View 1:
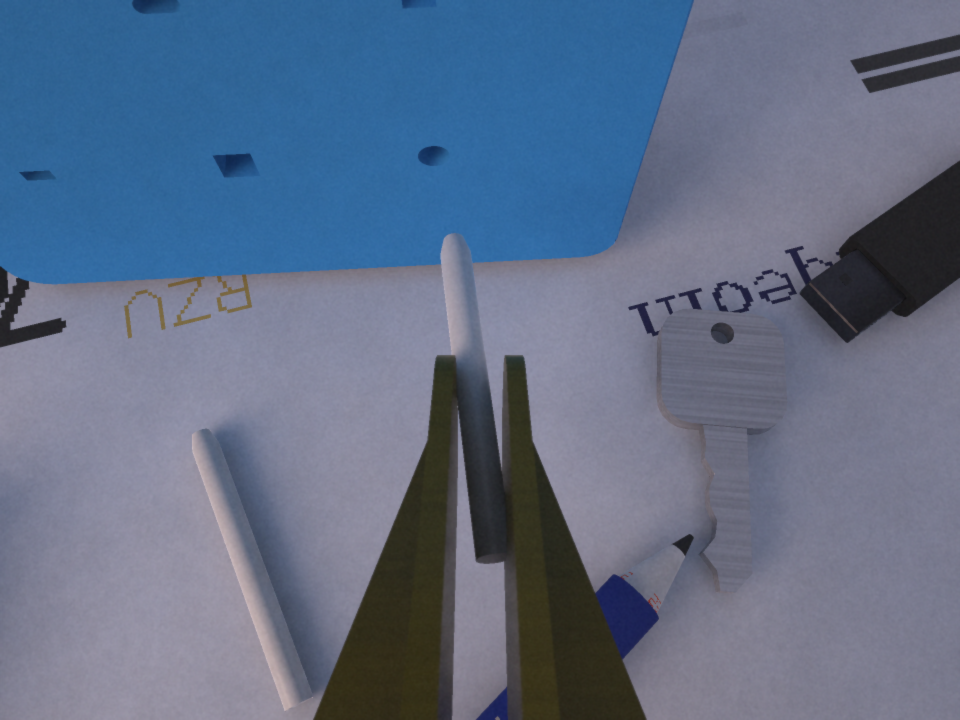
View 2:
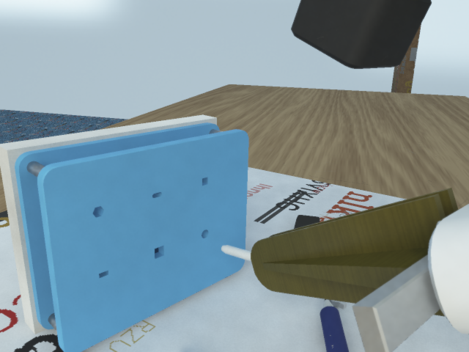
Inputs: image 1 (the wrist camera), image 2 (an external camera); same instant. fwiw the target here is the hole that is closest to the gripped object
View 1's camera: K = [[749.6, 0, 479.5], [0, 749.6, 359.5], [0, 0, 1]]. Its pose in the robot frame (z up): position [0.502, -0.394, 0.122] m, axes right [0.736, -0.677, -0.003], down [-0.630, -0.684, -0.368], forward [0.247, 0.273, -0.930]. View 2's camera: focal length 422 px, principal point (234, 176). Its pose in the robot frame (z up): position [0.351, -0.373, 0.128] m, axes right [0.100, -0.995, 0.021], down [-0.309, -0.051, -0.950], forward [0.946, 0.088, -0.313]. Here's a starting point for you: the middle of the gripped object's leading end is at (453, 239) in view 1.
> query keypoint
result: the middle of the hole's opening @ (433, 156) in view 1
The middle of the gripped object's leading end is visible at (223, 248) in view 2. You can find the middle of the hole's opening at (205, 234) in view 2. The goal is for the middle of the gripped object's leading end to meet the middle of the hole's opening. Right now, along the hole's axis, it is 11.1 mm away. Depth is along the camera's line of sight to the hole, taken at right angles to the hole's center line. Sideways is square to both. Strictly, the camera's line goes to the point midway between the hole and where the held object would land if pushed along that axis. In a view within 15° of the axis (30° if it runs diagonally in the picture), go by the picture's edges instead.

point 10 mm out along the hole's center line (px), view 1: (436, 216)
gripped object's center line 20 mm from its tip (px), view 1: (469, 362)
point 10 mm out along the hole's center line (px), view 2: (218, 240)
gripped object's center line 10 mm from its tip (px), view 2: (238, 252)
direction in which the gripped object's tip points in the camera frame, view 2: [-0.75, -0.10, 0.66]
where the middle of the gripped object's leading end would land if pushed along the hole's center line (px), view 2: (208, 240)
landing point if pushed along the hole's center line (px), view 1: (450, 174)
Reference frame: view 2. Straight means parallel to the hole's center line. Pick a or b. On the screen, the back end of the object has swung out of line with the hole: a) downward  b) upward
b
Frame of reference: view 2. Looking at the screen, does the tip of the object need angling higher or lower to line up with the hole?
Higher
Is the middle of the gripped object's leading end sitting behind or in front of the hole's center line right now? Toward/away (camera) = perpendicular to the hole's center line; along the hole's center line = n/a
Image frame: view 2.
behind
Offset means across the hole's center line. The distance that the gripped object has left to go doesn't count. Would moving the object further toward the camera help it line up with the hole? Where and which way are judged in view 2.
Yes
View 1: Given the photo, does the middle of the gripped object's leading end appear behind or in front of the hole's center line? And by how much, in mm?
behind, 4.4 mm
